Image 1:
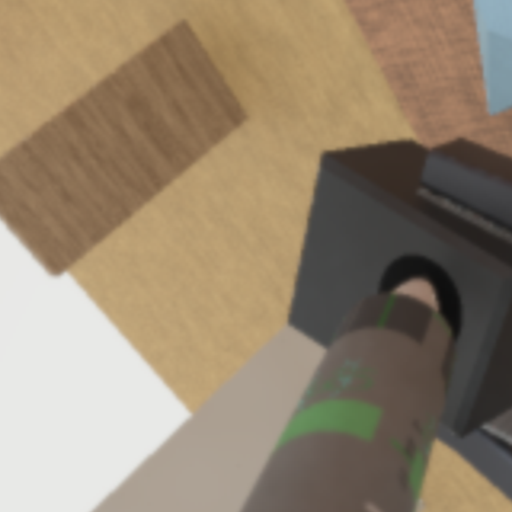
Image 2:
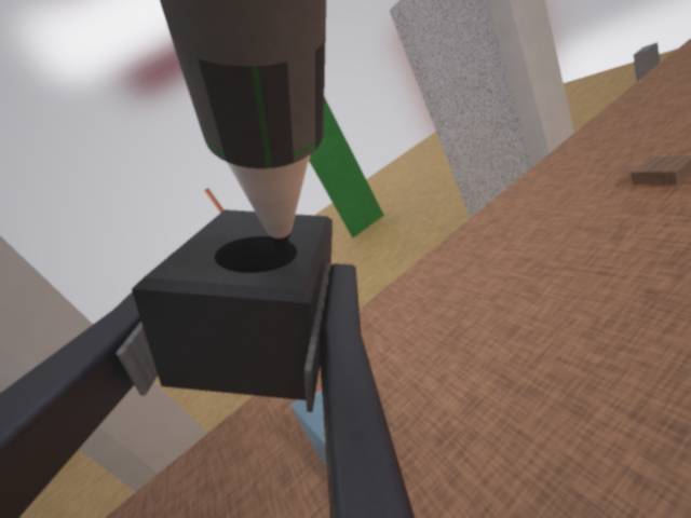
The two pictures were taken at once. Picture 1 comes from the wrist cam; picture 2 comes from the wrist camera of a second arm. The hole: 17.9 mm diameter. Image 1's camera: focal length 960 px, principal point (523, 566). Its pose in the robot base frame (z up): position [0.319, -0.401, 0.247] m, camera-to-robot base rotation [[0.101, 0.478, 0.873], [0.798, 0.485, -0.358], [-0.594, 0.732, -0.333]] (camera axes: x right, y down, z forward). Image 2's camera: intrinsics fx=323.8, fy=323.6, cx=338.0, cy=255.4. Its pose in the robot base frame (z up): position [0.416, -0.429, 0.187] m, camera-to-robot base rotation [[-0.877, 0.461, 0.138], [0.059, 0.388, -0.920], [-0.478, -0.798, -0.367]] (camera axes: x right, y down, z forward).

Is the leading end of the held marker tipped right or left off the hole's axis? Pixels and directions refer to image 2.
right

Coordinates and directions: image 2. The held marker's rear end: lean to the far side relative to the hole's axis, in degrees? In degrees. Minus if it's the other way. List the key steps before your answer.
If it were straight, the held marker would be seen about 64° from end-on
It's seen about 36° from end-on
Its rear end leans 64 - 36 = 28° to the near side, so its leading end points to the far side
Answer: -28
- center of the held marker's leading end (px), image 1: (424, 278)
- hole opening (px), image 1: (419, 307)
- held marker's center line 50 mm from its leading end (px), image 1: (371, 414)
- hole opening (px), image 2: (256, 252)
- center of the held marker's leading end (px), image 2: (282, 249)
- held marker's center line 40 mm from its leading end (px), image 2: (254, 53)
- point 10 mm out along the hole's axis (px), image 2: (253, 210)
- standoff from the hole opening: 1.2 mm
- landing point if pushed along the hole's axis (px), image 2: (282, 254)
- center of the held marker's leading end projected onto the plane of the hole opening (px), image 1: (428, 277)
